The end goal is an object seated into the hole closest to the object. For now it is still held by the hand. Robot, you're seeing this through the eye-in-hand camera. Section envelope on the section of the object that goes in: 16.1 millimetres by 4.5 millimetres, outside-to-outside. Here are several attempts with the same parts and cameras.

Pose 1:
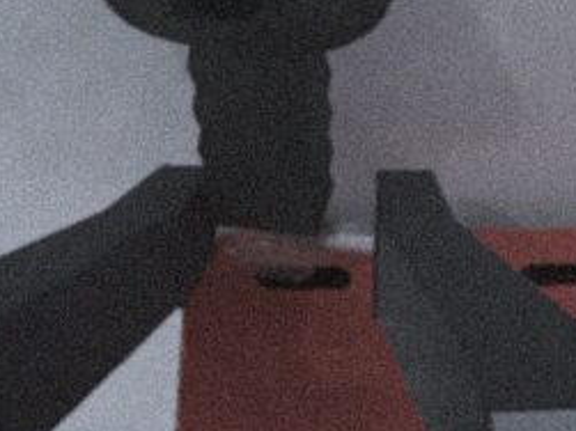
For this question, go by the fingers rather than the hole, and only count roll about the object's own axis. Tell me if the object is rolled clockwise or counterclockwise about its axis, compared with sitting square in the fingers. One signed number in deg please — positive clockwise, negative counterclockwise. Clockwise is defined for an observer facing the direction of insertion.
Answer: 8

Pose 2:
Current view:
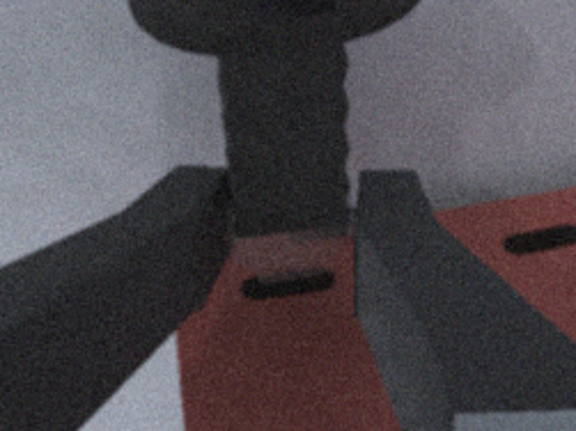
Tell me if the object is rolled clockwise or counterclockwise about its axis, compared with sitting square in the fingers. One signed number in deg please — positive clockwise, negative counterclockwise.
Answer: -15

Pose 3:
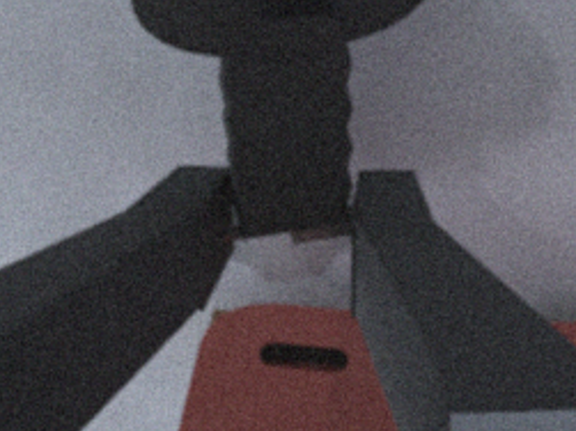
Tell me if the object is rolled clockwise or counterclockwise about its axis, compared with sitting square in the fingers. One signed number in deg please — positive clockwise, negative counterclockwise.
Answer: -16

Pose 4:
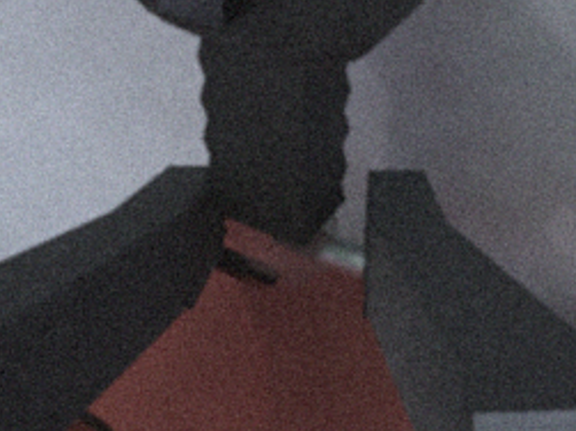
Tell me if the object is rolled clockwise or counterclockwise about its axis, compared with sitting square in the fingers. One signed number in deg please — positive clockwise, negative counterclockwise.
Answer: 26

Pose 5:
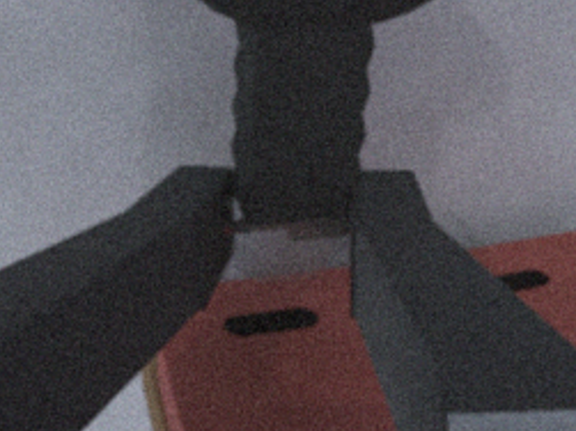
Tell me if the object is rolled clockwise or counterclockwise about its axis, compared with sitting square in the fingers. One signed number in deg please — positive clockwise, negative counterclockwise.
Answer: -22

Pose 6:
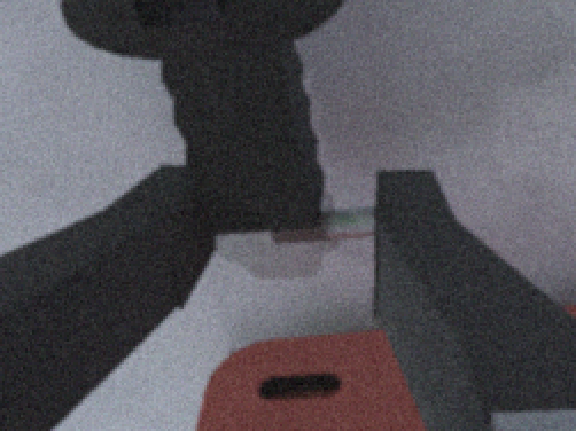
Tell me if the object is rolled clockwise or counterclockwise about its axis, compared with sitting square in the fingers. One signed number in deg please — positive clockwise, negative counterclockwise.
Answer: 0

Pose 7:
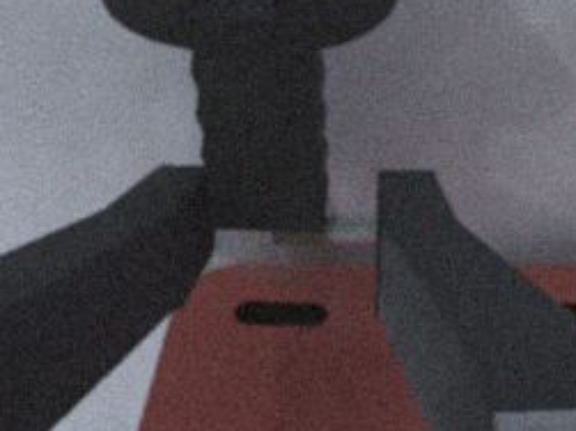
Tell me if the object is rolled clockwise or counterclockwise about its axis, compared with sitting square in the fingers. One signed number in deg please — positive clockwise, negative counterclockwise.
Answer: 0

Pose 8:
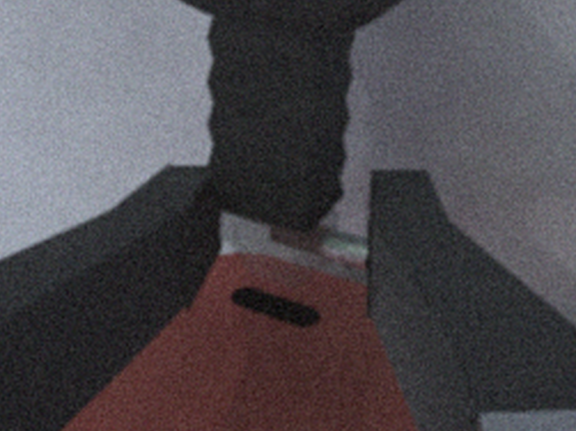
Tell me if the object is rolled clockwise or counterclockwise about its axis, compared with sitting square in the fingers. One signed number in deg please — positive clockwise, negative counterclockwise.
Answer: 21
